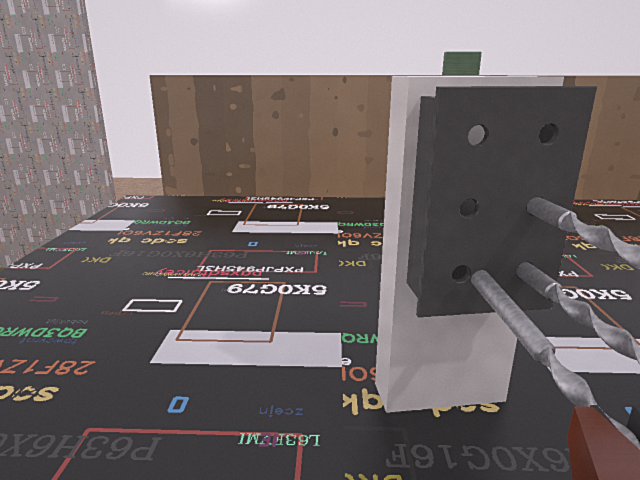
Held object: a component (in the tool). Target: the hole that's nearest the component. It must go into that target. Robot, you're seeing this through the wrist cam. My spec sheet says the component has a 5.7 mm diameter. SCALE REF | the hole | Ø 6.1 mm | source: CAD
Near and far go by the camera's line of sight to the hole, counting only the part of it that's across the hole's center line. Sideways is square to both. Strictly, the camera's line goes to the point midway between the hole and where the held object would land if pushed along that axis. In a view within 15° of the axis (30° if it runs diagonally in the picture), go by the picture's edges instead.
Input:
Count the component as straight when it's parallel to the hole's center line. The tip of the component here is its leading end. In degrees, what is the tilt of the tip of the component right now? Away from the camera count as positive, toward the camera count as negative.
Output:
-7.2°
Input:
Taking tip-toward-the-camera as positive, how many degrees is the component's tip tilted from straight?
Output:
7.2 degrees
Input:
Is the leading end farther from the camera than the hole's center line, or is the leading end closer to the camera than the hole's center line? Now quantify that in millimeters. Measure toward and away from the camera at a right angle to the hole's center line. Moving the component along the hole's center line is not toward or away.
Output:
1.9 mm farther
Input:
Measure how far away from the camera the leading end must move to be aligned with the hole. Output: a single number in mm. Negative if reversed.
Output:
-1.9
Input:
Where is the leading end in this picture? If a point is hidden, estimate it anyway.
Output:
(478, 276)
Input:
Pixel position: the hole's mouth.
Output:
(461, 274)
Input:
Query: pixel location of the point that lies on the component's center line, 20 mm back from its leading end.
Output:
(512, 315)
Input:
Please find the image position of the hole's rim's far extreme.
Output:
(467, 279)
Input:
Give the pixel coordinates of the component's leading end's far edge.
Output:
(482, 280)
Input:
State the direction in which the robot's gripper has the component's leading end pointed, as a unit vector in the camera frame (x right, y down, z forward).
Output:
[-0.16, -0.48, 0.86]
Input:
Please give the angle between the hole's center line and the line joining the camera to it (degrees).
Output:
35.0
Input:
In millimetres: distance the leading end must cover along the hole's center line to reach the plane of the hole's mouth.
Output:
4.8 mm
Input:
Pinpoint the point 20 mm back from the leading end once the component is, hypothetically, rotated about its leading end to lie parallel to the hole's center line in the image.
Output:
(512, 307)
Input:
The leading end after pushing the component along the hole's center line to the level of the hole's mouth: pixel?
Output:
(472, 270)
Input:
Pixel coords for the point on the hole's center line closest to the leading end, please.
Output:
(467, 280)
